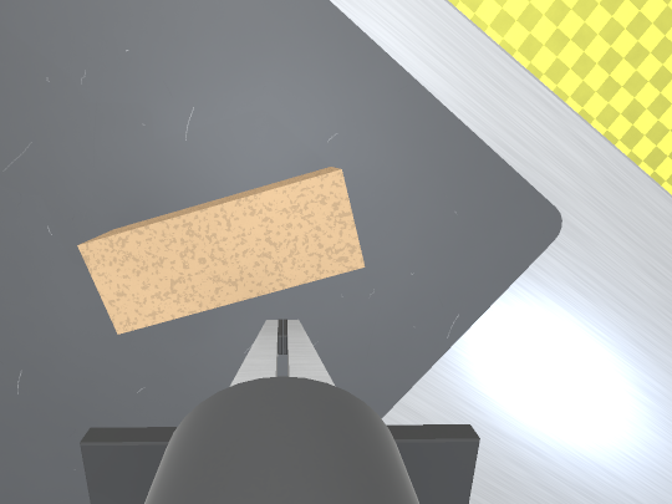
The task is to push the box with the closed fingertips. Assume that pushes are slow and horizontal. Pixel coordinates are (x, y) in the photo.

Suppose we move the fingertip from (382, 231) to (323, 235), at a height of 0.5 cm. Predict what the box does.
It slides along with almost no turn.
